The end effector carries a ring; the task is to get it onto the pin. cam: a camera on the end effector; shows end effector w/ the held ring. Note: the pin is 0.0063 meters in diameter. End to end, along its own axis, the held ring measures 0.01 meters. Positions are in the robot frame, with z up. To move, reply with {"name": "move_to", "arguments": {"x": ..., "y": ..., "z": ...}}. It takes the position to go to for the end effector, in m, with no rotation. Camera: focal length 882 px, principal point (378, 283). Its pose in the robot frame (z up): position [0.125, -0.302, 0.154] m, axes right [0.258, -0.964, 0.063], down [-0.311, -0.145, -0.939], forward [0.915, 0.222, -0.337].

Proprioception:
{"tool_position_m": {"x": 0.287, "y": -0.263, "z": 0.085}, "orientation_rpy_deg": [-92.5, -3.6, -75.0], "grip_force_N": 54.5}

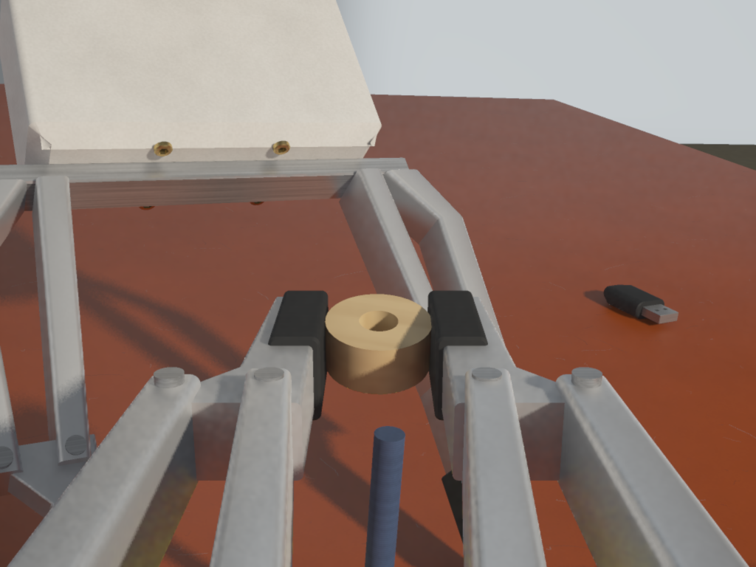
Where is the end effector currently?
{"x": 0.287, "y": -0.263, "z": 0.085}
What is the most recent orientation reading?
[-92.5, -3.6, -75.0]
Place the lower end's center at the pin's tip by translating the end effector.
{"name": "move_to", "arguments": {"x": 0.289, "y": -0.266, "z": 0.069}}
